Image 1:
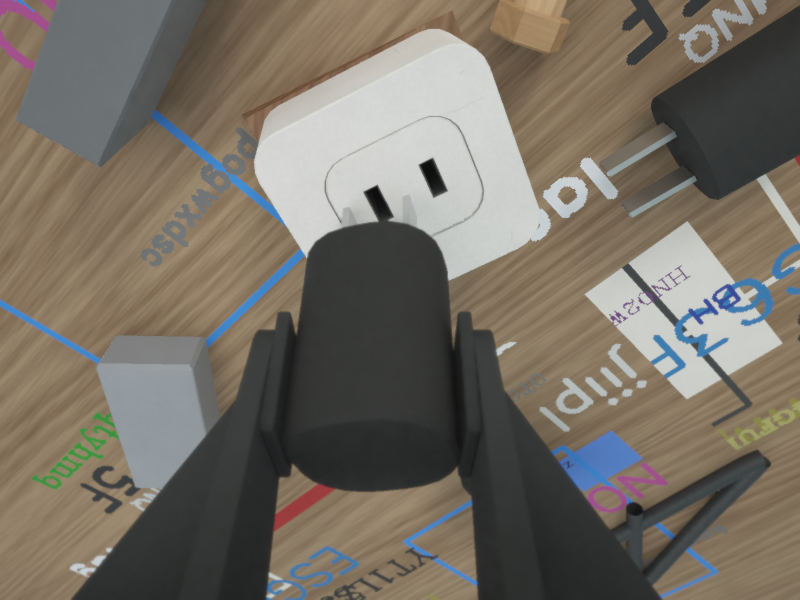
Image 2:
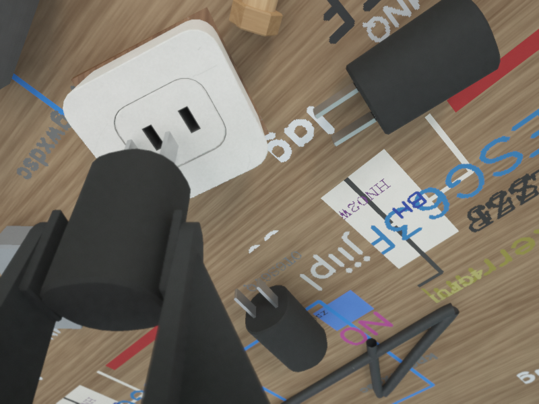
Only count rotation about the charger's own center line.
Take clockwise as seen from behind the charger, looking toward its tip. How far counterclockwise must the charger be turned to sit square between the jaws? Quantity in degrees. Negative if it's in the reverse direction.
-14.8

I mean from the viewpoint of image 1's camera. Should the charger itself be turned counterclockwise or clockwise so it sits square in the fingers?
clockwise
